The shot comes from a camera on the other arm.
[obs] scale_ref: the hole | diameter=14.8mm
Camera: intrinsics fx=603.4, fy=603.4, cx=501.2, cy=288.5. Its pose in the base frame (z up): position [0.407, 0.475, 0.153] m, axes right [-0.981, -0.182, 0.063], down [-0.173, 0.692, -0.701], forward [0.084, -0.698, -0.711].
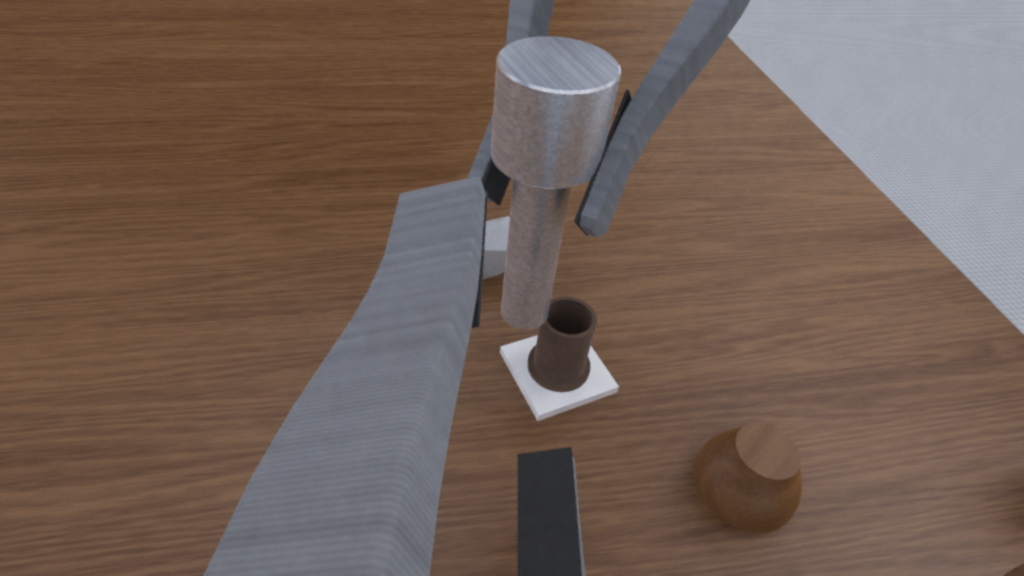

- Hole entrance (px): (569, 316)
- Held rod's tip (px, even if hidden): (523, 315)
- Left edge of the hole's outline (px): (545, 312)
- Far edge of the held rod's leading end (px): (526, 302)
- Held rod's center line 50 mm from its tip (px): (543, 174)
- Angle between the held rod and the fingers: 48°
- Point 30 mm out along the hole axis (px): (584, 243)
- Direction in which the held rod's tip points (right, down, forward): [-0.07, 0.70, 0.71]
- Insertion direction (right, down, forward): [-0.06, 0.70, 0.71]
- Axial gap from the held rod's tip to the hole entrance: 5.4 mm
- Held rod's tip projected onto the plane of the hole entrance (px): (522, 326)
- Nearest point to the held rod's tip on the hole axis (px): (571, 304)
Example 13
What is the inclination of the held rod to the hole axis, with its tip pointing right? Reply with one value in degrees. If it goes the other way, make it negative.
0
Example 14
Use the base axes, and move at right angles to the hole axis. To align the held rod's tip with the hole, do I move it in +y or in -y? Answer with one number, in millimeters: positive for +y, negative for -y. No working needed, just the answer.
-7.8
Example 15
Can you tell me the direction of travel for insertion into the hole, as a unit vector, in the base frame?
[0.00, 0.00, -1.00]
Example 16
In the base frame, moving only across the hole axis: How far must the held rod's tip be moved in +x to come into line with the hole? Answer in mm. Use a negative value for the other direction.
-13.5
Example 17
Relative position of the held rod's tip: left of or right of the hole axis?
Left
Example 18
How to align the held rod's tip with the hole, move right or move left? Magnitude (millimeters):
Right, 13.6 mm
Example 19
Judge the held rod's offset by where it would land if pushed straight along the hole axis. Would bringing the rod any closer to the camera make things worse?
Yes
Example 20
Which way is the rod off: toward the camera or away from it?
Toward the camera, 7.7 mm.
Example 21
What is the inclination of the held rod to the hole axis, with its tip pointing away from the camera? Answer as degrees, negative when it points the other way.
0
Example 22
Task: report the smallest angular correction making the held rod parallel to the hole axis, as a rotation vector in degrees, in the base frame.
[0, 0, 0]
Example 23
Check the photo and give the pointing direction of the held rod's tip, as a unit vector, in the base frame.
[0.00, 0.00, -1.00]
